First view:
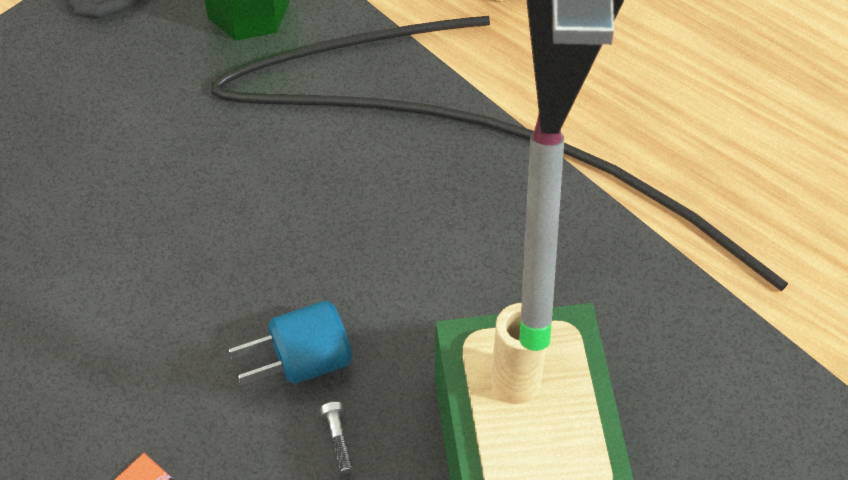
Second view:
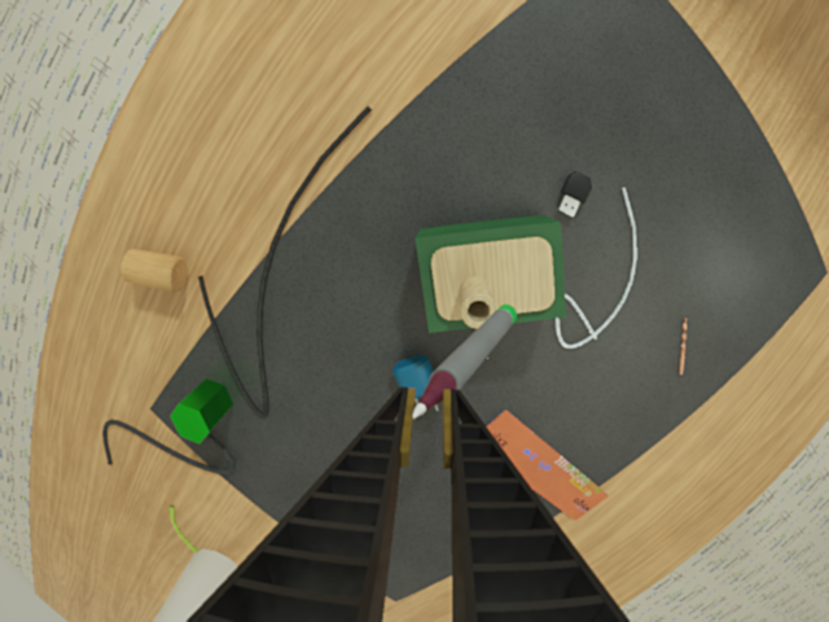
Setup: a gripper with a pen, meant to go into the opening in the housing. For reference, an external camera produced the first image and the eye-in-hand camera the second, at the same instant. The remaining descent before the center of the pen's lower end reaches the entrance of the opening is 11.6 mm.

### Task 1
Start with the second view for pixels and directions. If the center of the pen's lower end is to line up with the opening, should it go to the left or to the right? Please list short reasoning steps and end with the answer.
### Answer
Leading end at (507, 313), opening at (478, 311)
Gap along the axis ≈ 11.6 mm
Pushed straight in, it lands at (504, 306)
Its miss has a component of 26.1 px to the right
Scale that way ≈ 1.91 px/mm
Offset = 26.1 / 1.91 = 13.7 mm
Final answer: left
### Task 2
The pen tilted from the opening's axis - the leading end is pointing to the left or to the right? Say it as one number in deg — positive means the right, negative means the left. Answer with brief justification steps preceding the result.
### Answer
Leading end at (507, 313)
50 mm back along its center line: (475, 349)
If it were straight, that would be at (523, 353)
The difference has a component of 45.0 px to the left
At about 2.57 px/mm, that's 45.0 / 2.57 = 17.5 mm
Its back end leans asin(17.5 / 50) = 20° that way, so its leading end points to the right
Final answer: 20
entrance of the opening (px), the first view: (522, 325)
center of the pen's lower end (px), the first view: (534, 343)
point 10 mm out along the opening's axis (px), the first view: (524, 311)
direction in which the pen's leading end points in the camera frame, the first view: [-0.01, 0.81, 0.58]
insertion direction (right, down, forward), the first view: [-0.01, 0.54, 0.84]
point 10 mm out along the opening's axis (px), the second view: (479, 317)
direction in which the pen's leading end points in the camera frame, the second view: [0.44, -0.27, 0.85]
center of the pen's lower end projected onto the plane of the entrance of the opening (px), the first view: (532, 359)
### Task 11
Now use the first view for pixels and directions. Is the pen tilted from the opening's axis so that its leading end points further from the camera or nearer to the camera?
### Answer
nearer
